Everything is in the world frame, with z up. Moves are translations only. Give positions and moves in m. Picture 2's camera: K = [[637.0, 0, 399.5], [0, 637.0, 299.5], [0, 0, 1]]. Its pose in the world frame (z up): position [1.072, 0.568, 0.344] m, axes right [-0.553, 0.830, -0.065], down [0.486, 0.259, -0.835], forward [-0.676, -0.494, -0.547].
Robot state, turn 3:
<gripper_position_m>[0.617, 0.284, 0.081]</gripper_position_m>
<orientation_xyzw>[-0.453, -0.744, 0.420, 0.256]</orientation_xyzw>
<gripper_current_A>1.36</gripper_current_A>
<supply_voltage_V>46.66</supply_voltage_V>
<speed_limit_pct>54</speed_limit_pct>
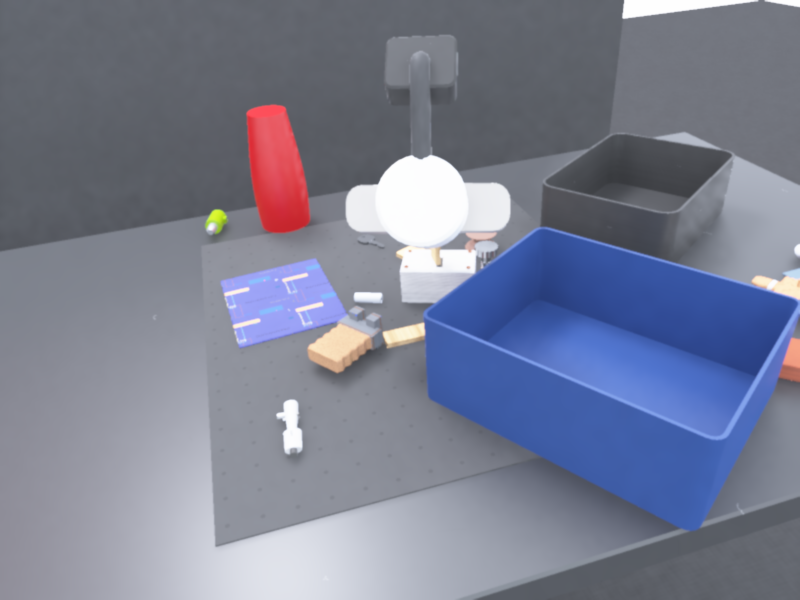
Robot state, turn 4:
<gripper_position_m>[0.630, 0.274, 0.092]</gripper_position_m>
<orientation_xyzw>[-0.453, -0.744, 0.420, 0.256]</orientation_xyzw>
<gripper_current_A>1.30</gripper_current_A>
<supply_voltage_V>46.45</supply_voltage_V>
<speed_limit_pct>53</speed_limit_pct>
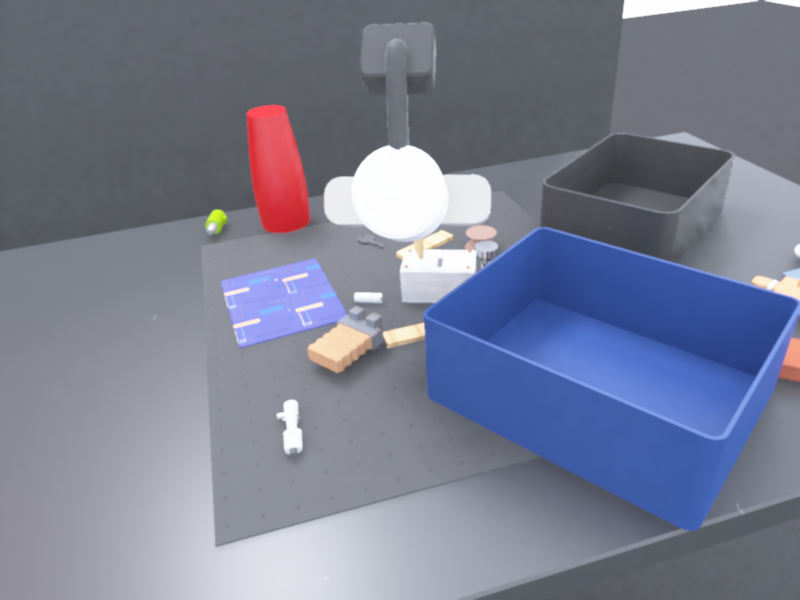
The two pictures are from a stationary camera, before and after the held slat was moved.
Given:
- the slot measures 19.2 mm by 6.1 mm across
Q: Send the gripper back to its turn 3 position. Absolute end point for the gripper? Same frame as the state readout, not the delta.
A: [0.617, 0.284, 0.081]

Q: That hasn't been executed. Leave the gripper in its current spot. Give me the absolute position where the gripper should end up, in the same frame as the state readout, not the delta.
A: [0.630, 0.274, 0.092]
